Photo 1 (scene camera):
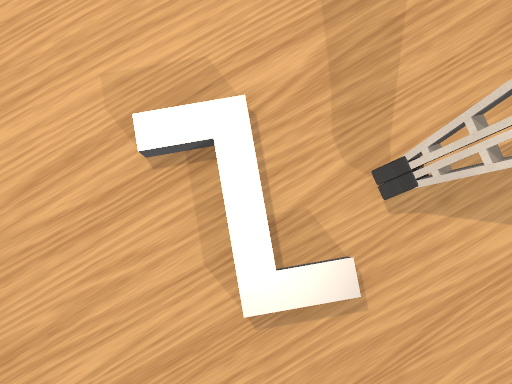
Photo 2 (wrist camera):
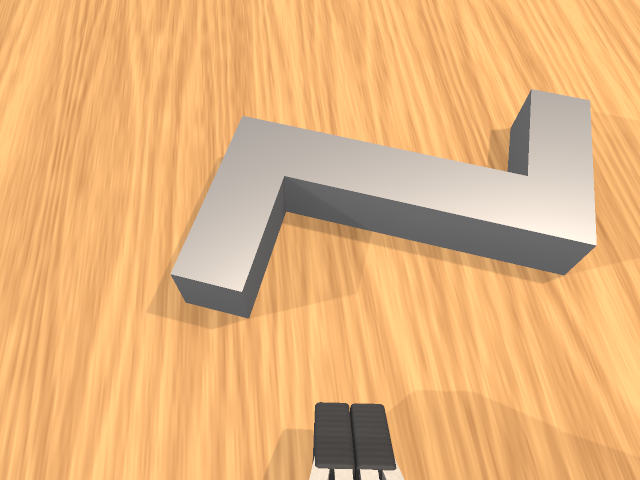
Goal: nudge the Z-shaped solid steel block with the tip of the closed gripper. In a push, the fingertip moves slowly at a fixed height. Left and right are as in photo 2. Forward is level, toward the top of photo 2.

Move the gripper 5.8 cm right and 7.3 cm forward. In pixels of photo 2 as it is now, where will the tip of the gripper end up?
(523, 186)

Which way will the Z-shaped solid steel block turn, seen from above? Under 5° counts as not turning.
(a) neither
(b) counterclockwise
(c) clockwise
b
